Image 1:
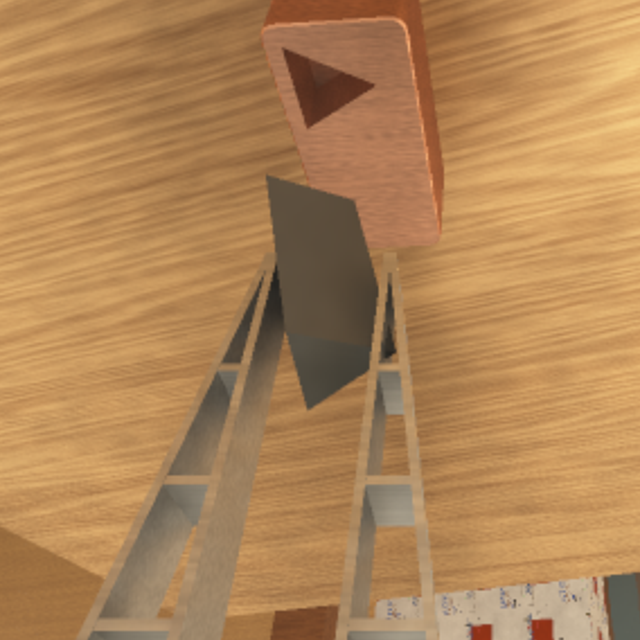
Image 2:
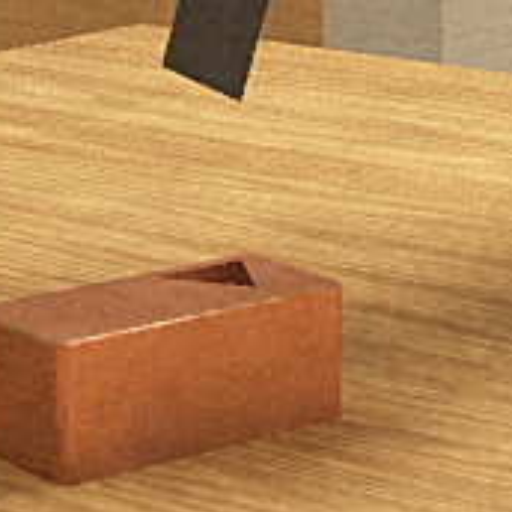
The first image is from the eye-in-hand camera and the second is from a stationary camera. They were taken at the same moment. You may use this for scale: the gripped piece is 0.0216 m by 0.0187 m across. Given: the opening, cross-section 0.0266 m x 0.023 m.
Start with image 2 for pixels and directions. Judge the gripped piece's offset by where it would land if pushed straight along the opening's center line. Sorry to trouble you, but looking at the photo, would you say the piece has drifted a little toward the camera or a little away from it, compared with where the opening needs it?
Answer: toward
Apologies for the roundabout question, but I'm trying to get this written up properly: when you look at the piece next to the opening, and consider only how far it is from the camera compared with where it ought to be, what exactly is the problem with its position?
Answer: It's too close to the camera
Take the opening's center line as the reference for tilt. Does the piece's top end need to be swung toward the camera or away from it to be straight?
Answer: The top end needs to be swung away from the camera.
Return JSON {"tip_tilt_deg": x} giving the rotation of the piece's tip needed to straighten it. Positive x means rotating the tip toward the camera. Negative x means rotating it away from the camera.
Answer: {"tip_tilt_deg": 9}
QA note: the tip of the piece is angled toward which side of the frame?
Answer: Left
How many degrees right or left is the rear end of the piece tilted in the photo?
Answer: 16° right.
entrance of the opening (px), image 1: (322, 88)
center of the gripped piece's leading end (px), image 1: (302, 209)
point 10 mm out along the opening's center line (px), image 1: (317, 110)
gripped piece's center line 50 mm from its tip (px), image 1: (328, 355)
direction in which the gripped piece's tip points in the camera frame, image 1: [-0.28, -0.64, 0.72]
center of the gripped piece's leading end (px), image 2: (213, 79)
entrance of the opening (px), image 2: (217, 274)
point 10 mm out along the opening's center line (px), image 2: (216, 233)
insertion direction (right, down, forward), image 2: [-0.01, 0.91, 0.41]
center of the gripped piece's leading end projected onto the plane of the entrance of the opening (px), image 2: (217, 276)
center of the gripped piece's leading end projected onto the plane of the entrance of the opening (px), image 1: (328, 91)
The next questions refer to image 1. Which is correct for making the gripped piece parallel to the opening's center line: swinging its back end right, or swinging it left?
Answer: left
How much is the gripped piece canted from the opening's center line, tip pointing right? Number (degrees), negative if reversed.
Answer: -12
